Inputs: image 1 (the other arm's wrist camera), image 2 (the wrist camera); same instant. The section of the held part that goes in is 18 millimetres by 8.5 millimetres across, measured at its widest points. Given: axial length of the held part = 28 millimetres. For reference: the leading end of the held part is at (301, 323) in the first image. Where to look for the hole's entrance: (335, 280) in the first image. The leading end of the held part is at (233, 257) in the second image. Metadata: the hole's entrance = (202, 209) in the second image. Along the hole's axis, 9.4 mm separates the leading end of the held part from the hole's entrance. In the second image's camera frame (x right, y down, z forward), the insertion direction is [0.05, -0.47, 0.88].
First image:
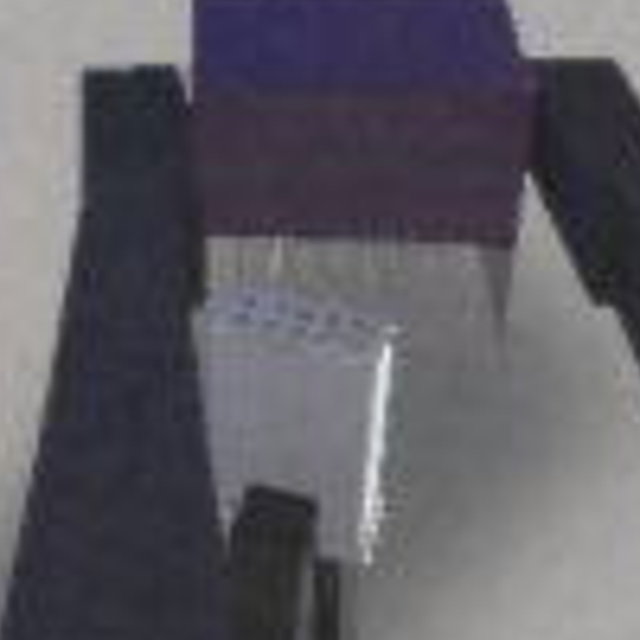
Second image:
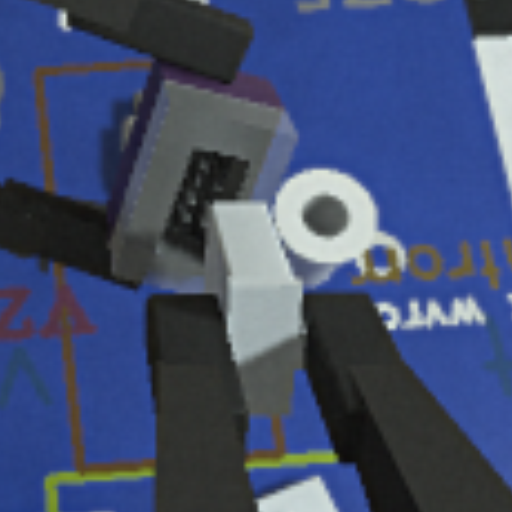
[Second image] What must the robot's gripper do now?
Roll the held part 16 degrees clockwise, as seen from its rear end. Shift the held part 2.5 mm to the left and 4.8 mm nearer to the camera. Then push it straight in.

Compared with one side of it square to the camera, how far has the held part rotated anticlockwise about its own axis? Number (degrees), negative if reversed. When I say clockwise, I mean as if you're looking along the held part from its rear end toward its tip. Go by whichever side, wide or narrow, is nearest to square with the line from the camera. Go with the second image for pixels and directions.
-17
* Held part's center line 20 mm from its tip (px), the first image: (291, 463)
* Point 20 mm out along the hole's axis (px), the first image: (323, 429)
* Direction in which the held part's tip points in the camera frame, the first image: [-0.04, -0.86, -0.51]
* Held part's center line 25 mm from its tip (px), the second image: (257, 341)
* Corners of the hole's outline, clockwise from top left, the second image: (193, 146), (251, 161), (211, 268), (156, 254)
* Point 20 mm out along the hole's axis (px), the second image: (217, 266)
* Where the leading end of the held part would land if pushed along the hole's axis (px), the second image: (226, 231)
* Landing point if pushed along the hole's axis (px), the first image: (305, 251)
